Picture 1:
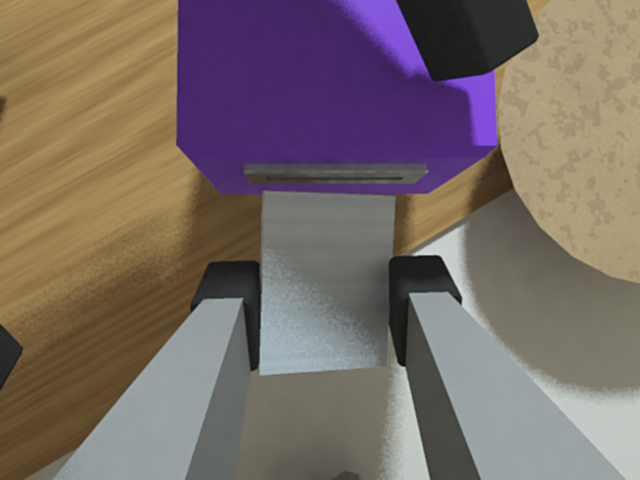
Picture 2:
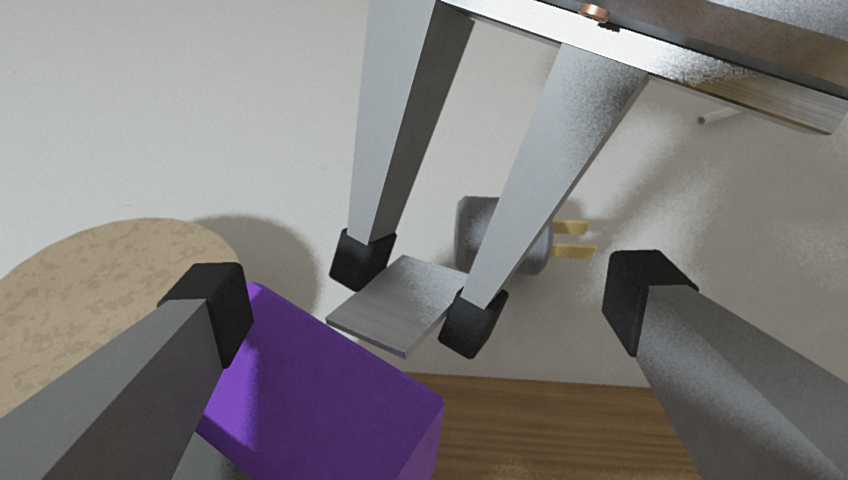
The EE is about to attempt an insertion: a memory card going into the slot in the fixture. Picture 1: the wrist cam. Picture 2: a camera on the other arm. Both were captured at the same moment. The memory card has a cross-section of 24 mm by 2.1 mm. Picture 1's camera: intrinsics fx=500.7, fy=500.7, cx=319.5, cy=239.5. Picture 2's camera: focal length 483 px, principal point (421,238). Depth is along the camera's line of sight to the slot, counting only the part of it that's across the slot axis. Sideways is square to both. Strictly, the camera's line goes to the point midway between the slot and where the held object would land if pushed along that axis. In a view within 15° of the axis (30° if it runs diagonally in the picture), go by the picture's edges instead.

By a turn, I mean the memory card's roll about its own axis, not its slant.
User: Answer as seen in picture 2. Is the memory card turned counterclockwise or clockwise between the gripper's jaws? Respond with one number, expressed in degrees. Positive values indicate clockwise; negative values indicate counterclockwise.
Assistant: -17

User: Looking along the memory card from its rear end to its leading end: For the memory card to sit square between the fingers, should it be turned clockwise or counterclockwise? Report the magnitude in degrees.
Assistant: counterclockwise, 17°
